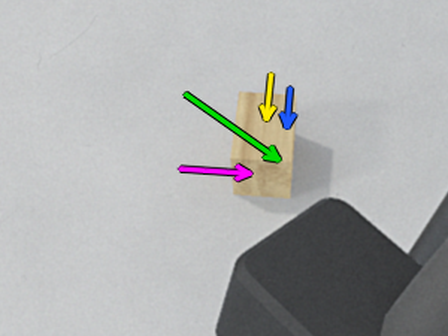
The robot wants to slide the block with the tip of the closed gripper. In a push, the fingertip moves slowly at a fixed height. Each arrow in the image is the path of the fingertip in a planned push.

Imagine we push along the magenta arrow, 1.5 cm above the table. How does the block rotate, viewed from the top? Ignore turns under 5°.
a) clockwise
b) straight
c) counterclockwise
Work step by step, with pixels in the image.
The push goes from [181, 168] to [249, 173].
In the image, it goes mostly right.
The center of mass is at [264, 145].
The push's line passes below the center of mass.
Pushing right, below the center of mass, turns it counterclockwise.
Answer: c
